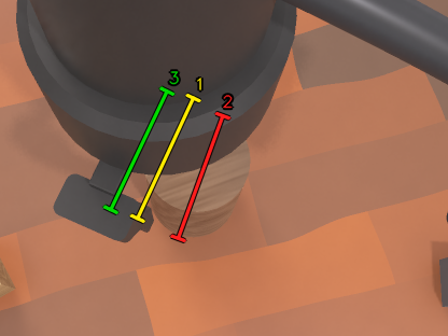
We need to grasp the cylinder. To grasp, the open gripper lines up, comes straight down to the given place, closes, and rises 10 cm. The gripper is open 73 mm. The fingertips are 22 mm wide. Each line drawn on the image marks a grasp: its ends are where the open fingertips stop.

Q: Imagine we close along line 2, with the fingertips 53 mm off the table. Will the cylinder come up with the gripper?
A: Yes
